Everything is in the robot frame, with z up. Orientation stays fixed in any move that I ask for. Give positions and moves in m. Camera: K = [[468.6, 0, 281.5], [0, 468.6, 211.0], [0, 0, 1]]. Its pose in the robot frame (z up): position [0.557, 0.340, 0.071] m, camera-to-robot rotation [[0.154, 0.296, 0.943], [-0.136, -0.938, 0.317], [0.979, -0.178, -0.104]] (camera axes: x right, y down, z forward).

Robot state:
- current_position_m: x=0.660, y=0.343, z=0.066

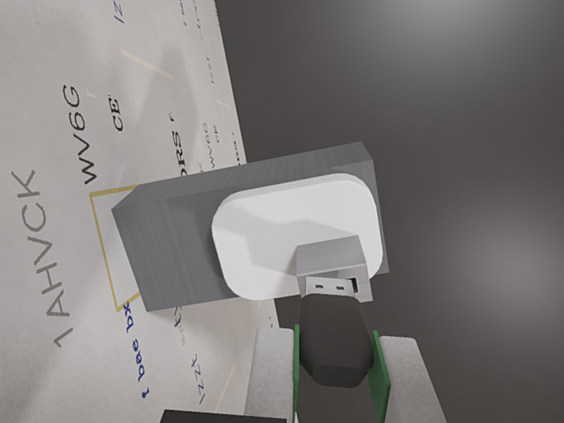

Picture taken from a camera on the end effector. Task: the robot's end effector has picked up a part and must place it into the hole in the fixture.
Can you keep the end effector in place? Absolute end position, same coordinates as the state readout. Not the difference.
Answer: x=0.660, y=0.343, z=0.066
